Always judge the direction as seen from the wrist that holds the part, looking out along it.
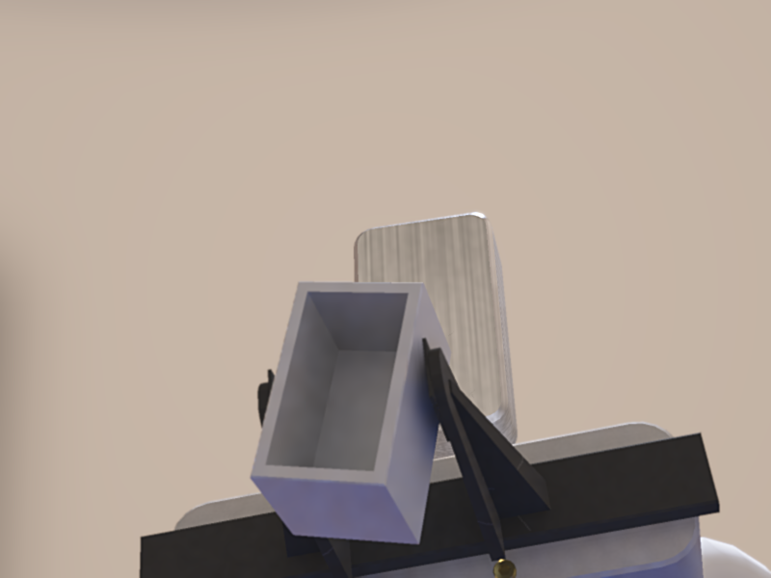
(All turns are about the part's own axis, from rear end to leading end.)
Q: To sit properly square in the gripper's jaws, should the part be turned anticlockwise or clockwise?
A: Clockwise
